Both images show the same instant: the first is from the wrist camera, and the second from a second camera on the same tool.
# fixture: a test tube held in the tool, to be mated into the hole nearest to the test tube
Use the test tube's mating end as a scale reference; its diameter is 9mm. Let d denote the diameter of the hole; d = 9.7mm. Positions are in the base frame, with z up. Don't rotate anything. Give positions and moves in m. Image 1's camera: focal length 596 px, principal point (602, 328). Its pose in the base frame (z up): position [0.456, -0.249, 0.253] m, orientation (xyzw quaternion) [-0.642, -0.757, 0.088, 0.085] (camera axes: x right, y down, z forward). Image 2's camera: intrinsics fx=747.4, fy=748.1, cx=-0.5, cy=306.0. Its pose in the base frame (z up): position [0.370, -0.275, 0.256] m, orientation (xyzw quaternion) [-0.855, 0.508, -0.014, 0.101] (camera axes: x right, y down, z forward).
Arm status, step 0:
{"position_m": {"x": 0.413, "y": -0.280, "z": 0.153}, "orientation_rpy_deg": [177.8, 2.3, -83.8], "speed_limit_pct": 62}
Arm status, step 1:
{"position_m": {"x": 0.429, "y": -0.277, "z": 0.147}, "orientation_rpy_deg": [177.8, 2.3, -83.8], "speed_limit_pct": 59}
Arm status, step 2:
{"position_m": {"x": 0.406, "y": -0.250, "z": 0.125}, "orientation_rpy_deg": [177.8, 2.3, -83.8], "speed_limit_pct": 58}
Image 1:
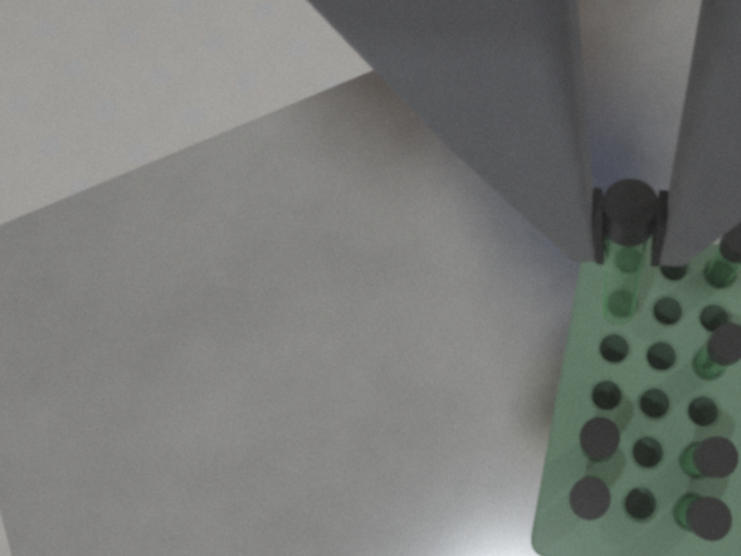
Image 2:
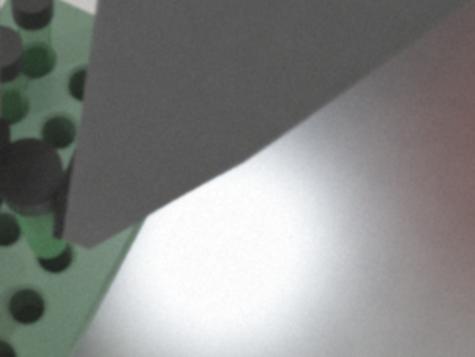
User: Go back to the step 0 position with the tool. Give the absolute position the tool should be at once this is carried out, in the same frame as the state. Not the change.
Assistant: {"x": 0.413, "y": -0.280, "z": 0.153}
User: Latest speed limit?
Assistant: 58%
